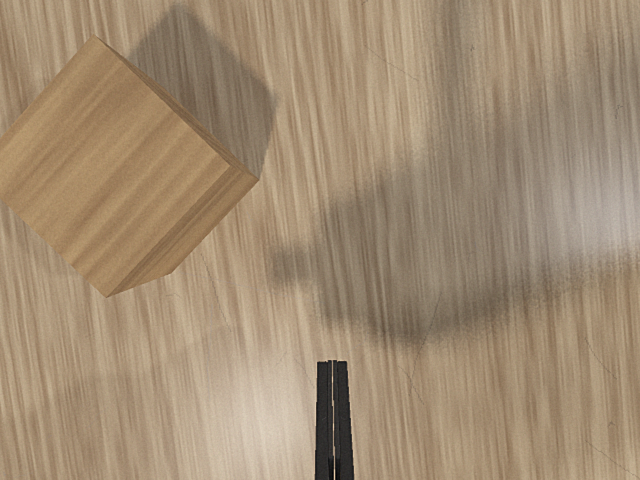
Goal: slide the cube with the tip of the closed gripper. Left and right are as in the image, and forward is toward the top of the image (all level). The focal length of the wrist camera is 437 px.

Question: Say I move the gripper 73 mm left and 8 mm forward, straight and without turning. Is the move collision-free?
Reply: Yes
